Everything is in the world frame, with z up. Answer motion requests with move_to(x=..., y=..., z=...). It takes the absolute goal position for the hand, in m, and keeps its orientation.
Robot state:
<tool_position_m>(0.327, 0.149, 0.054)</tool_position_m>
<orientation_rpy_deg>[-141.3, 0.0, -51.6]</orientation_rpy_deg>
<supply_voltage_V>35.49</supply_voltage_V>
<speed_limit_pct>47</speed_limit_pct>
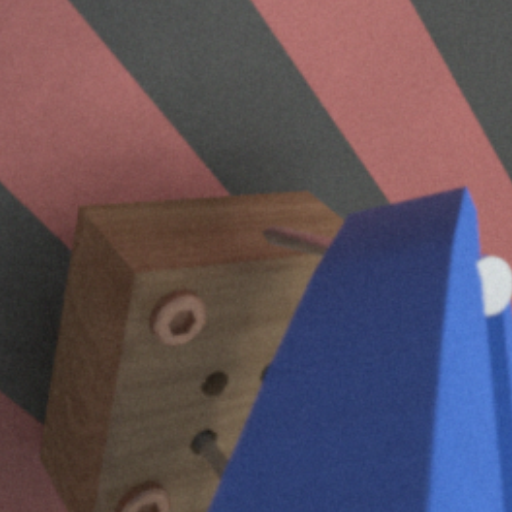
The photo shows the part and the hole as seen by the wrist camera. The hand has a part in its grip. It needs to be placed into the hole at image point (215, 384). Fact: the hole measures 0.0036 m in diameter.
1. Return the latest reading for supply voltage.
35.49 V

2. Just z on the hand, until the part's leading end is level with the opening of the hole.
move_to(x=0.327, y=0.149, z=0.053)
